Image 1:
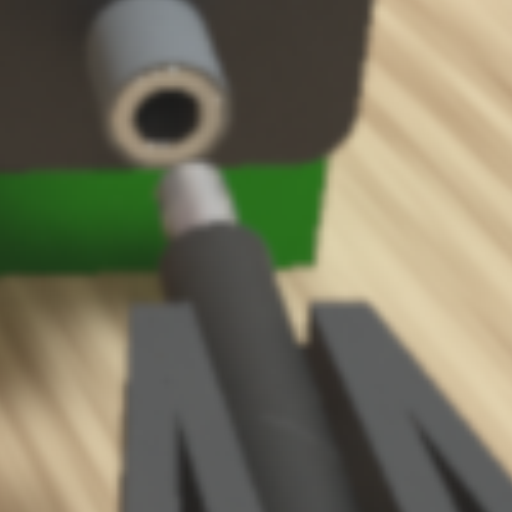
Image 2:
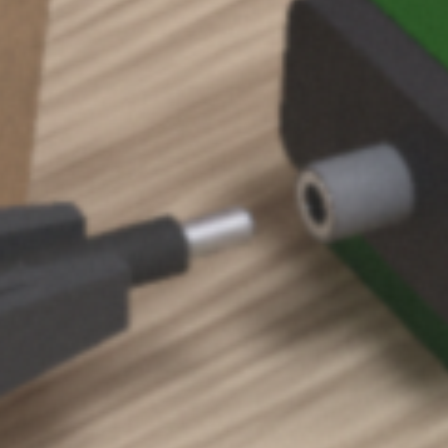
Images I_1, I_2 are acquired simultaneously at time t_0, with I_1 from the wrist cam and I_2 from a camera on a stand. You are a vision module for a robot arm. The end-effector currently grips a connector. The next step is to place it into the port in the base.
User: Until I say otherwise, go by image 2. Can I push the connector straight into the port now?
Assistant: Yes. It's lined up and straight, so guide it straight in.
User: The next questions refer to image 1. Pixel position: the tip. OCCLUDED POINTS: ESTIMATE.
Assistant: (188, 185)
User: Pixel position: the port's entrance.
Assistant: (167, 116)
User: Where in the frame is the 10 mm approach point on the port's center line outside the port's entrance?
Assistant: (187, 182)
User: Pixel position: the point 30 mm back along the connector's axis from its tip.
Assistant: (264, 431)
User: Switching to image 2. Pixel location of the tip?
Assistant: (247, 223)
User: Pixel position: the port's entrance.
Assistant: (315, 204)
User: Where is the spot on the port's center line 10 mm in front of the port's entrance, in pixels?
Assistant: (250, 222)
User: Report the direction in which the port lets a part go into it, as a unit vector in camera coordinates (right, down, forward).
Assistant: [0.93, -0.26, 0.28]
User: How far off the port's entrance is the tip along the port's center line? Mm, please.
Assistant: 10.5 mm
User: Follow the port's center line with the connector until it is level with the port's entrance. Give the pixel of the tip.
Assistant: (315, 204)
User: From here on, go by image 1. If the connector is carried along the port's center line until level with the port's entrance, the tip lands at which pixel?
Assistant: (167, 116)
